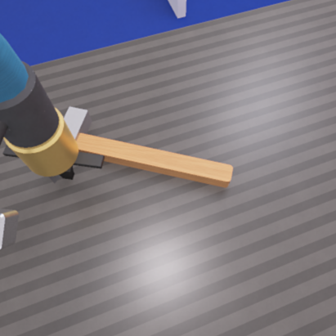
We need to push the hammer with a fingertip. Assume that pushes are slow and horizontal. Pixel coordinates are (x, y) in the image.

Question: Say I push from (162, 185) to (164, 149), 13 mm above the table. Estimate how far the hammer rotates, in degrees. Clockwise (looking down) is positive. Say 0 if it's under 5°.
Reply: -15

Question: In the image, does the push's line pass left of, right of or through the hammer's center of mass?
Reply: Right of it

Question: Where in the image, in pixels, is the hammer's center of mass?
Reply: (79, 141)

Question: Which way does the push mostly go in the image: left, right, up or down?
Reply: up
